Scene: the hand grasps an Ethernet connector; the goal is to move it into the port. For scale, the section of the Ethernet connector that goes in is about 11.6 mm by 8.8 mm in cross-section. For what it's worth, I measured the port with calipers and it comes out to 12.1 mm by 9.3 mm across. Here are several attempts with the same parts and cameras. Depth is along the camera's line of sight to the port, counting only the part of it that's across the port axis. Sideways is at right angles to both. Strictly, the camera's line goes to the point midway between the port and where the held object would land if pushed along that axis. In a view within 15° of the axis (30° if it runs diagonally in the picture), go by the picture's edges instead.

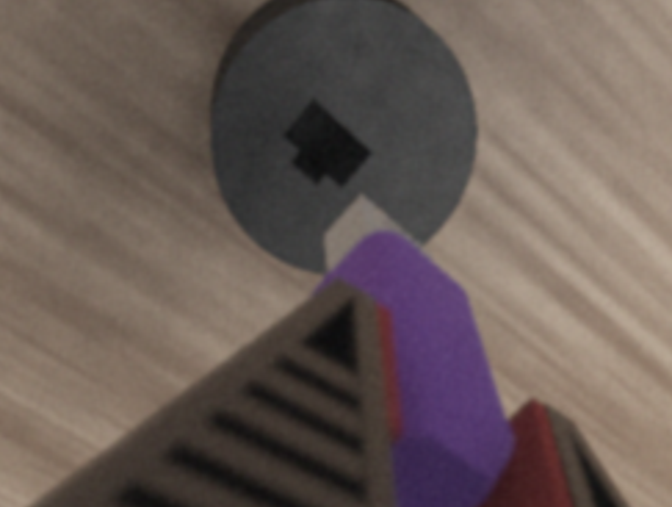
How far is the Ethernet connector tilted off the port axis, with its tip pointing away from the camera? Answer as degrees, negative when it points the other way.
-3

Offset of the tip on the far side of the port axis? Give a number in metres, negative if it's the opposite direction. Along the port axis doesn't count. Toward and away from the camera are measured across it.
0.0031

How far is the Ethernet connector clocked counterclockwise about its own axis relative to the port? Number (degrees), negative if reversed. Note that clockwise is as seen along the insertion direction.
1
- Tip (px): [378, 244]
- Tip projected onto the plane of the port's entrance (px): [343, 160]

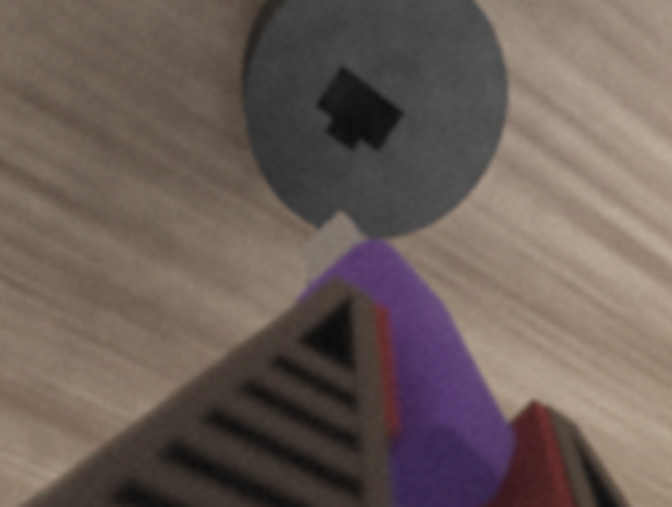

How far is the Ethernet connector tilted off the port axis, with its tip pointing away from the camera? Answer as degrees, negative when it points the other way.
-1

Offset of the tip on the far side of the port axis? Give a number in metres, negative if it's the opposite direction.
0.0051

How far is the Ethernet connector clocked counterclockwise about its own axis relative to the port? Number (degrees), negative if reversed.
-13
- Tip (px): [351, 262]
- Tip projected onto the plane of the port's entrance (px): [320, 166]

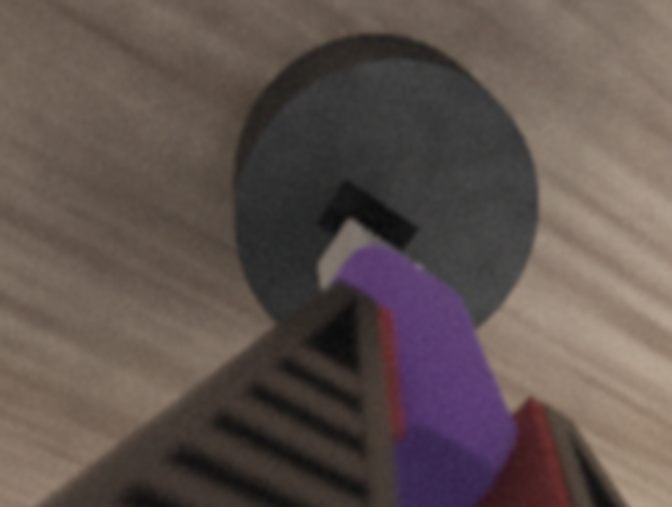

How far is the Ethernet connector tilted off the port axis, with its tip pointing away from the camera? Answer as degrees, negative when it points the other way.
1

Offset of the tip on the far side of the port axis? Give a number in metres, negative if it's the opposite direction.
0.0009

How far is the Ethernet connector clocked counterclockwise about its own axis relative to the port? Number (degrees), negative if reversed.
0
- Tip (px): [372, 266]
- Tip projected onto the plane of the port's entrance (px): [361, 235]
